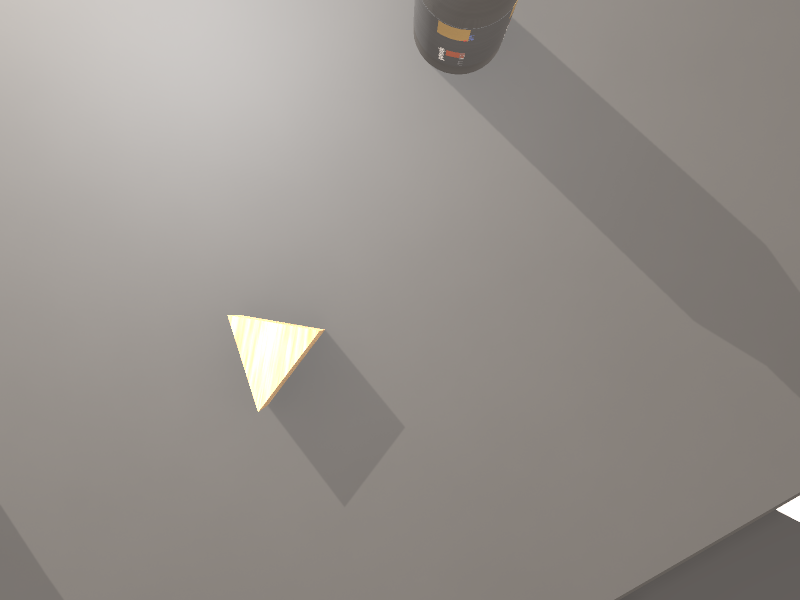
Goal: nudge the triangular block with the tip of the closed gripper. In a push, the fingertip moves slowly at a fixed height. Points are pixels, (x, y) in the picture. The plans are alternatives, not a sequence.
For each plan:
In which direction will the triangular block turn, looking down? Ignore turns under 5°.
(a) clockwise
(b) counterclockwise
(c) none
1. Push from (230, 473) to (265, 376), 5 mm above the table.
b
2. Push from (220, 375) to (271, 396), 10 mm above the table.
b
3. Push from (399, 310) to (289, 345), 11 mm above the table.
b
